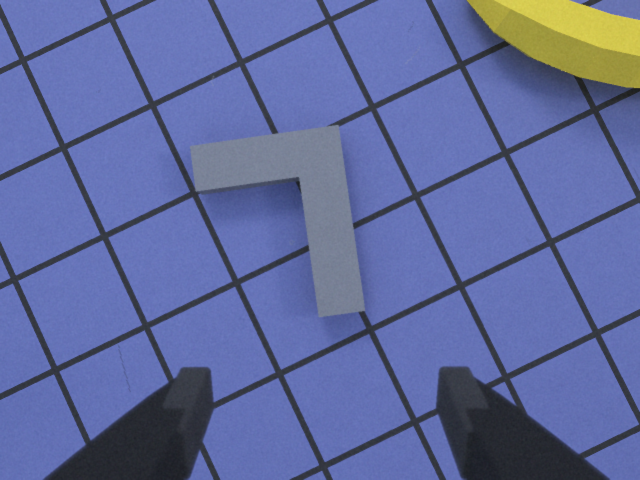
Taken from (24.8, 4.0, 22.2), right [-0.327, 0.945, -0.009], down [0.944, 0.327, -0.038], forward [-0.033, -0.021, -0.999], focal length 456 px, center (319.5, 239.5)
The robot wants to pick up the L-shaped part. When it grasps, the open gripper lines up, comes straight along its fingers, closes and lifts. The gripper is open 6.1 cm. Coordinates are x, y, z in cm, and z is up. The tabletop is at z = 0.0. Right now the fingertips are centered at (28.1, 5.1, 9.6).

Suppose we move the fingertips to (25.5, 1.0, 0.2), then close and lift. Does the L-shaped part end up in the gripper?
No.

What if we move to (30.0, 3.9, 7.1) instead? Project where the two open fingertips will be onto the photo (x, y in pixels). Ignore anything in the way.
(176, 409) and (363, 409)

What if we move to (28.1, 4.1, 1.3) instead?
(235, 328) and (369, 327)

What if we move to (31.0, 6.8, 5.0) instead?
(259, 441) and (424, 441)

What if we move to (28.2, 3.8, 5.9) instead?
(201, 348) and (373, 348)

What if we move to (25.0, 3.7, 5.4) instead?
(232, 262) and (399, 262)

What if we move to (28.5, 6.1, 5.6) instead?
(262, 376) and (432, 376)

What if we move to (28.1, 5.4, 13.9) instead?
(170, 462) and (512, 462)

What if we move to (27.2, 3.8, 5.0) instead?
(216, 318) and (379, 317)
